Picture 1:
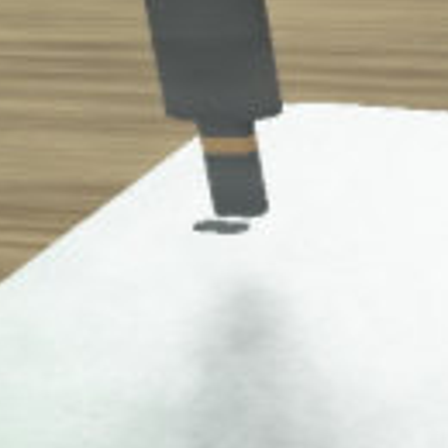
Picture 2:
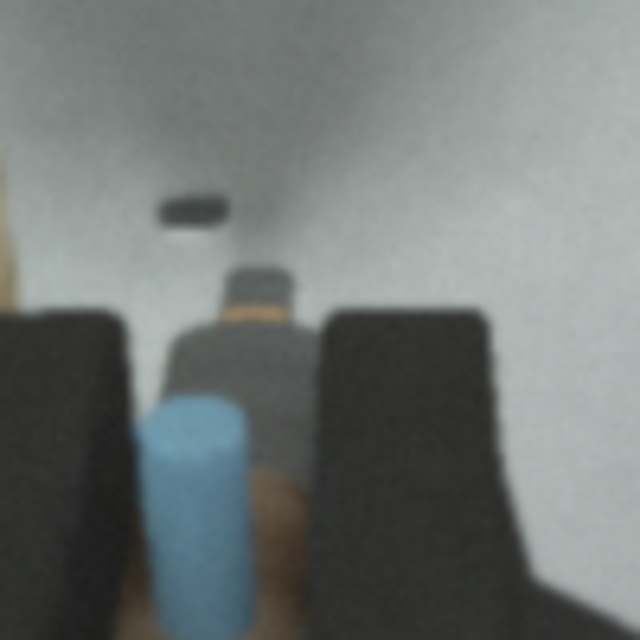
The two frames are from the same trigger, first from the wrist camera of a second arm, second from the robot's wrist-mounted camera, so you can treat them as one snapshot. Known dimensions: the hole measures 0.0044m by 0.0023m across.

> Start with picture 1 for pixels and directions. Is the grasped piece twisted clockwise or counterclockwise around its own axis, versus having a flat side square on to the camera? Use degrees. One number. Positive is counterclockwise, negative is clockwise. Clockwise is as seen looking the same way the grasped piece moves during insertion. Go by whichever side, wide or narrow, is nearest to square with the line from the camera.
-33

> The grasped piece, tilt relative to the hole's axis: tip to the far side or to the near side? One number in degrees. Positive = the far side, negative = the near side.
-2

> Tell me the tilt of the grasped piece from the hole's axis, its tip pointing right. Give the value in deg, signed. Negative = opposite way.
+3

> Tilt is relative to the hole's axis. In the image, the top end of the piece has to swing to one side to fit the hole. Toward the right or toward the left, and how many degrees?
Toward the right, 3°

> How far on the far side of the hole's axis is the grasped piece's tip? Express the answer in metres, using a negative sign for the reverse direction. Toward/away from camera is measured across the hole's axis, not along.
-0.005

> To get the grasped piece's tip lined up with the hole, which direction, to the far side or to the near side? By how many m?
0.005 m to the far side

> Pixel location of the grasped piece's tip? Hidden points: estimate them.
(241, 212)

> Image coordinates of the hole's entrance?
(221, 226)

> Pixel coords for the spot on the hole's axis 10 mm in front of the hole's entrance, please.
(204, 95)

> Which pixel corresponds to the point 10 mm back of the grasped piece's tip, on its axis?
(217, 75)

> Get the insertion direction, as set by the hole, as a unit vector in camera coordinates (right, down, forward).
[0.08, 0.88, 0.47]

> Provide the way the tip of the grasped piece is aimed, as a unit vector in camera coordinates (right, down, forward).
[0.13, 0.89, 0.44]

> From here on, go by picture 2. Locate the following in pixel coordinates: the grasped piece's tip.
(260, 281)

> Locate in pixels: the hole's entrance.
(193, 214)

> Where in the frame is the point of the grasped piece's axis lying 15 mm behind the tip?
(242, 429)

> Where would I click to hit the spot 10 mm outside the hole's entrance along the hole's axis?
(187, 301)

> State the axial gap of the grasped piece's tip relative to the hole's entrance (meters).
0.003

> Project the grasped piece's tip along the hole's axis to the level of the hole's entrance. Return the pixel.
(260, 258)

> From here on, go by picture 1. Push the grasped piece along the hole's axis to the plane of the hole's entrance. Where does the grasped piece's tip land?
(246, 248)

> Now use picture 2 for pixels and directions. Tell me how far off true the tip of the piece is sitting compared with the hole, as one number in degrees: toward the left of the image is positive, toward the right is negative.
-4°
